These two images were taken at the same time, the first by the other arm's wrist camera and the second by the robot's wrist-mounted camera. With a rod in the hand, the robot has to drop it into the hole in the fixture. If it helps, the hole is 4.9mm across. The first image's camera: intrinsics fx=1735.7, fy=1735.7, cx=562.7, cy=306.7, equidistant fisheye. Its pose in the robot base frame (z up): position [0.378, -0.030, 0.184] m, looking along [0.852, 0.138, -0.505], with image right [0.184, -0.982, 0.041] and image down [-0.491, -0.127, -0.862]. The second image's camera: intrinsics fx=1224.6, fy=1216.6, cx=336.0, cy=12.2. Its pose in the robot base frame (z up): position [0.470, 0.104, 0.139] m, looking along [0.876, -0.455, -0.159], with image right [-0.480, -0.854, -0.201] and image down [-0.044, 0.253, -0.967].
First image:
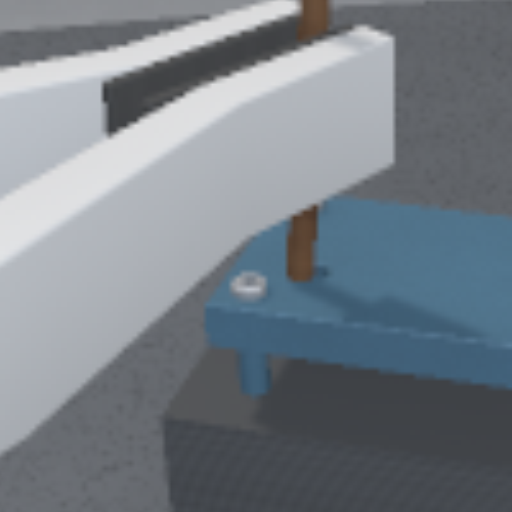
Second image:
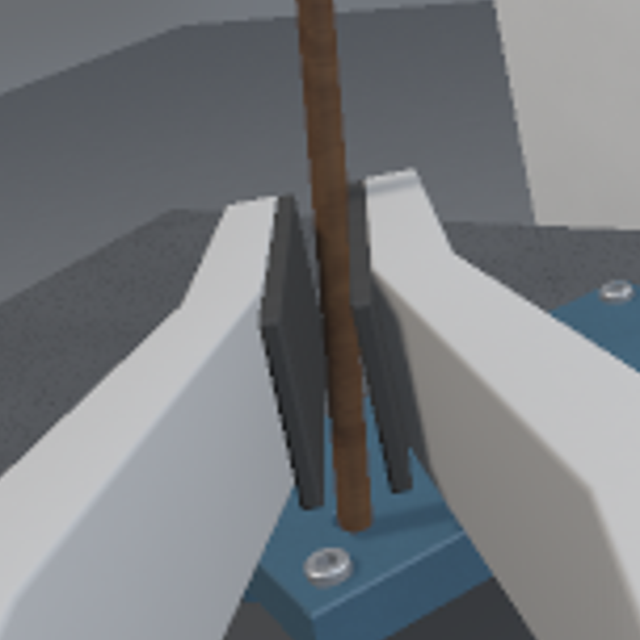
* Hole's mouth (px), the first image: [314, 271]
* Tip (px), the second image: [355, 522]
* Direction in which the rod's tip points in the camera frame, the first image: [-0.13, 0.80, 0.58]
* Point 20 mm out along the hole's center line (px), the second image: [318, 374]
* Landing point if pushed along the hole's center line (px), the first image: [300, 281]
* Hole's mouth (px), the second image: [349, 515]
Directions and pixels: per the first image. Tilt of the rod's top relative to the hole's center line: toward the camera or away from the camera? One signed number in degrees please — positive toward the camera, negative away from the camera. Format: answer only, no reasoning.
6.3
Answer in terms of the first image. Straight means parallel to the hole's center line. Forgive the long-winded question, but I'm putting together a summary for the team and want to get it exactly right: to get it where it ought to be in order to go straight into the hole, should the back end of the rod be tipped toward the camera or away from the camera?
Away
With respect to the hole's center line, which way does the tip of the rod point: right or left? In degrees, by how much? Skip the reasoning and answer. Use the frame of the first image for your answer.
Left, 4.0 deg
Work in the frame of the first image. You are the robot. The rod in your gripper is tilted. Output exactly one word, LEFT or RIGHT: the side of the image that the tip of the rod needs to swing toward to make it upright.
RIGHT
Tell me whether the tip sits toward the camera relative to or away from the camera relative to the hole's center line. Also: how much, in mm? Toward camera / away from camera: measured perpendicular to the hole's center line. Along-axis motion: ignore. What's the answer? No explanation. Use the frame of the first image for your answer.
Toward, 3 mm
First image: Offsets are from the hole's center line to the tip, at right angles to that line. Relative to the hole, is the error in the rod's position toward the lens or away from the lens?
Toward the lens
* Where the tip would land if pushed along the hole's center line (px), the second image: [357, 531]
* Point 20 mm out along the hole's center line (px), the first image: [310, 156]
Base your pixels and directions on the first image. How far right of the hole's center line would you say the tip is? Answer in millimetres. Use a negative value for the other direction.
-2
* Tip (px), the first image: [300, 274]
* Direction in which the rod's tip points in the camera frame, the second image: [0.07, 0.98, 0.18]
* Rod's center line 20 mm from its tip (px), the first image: [305, 164]
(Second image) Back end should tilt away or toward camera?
away
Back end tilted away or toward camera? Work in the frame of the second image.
toward
